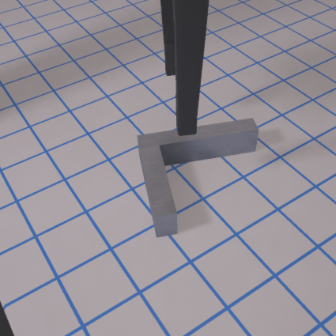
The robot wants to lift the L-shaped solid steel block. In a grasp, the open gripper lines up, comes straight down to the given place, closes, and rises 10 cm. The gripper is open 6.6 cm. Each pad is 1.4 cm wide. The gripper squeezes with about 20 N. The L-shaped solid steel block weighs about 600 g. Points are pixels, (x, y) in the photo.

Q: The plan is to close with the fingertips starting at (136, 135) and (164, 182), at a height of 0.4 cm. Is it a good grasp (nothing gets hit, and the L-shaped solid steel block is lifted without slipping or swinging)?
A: No.
